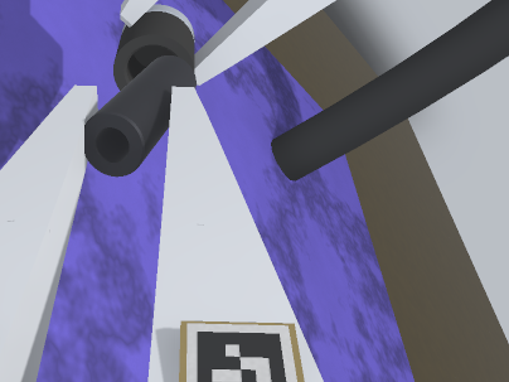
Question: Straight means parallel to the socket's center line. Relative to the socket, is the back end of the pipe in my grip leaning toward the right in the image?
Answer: No
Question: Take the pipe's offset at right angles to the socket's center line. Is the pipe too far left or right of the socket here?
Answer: right
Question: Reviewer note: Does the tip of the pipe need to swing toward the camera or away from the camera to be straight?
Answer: The tip needs to swing 8° toward the camera.
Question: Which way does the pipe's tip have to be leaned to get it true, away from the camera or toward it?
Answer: Toward
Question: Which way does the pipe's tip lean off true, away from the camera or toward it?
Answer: Away
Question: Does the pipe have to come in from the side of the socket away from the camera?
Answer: No
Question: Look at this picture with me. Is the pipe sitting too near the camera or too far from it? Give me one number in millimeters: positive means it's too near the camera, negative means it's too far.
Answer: +4.4 mm
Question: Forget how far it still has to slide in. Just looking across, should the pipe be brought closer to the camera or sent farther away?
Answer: farther away
